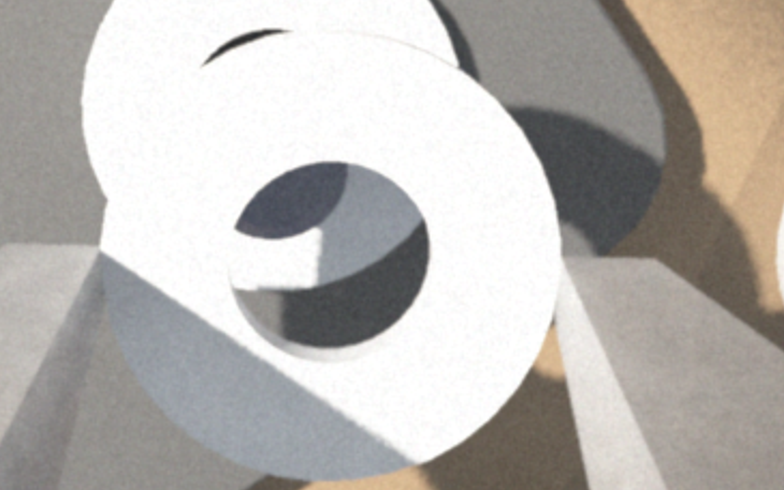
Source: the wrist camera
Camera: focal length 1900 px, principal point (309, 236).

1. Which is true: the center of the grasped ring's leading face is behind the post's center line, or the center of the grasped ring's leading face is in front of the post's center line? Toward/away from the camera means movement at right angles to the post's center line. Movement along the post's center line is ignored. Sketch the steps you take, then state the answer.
Leading end at (329, 251), post at (272, 174)
Gap along the axis ≈ 8.7 mm
Pushed straight on, it lands at (326, 215)
Its miss has a component of 42.6 px away from the viewer
Scale that way ≈ 12.12 px/mm
Offset = 42.6 / 12.12 = 3.5 mm
Answer: behind
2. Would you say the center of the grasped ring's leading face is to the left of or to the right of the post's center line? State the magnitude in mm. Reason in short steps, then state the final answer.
Leading end at (329, 251), post at (272, 174)
Gap along the axis ≈ 8.7 mm
Pushed straight on, it lands at (326, 215)
Its miss has a component of 52.7 px to the right
Scale that way ≈ 12.68 px/mm
Offset = 52.7 / 12.68 = 4.2 mm
Answer: right, 4.2 mm
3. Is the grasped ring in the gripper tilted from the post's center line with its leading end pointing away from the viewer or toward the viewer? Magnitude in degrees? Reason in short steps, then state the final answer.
If it were straight, the grasped ring would be seen about 19° from end-on
It's seen about 13° from end-on
Its back end leans 19 - 13 = 6° toward the viewer, so its leading end points away from the viewer
Answer: away, 6°
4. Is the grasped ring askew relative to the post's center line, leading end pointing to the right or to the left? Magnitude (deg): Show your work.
Leading end at (329, 251)
10 mm back along its center line: (333, 282)
If it were straight, that would be at (332, 297)
The difference has a component of 1.6 px to the right
At about 14.33 px/mm, that's 1.6 / 14.33 = 0.1 mm
Its back end leans asin(0.1 / 10) = 1° that way, so its leading end points to the left
Answer: left, 1°
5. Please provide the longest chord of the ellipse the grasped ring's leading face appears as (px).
445 px
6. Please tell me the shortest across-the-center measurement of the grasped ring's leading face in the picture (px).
432 px
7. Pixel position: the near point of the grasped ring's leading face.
(321, 28)
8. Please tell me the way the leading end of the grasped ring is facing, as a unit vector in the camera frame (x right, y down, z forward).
[-0.02, -0.21, 0.98]
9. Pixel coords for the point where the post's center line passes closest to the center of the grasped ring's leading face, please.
(271, 208)
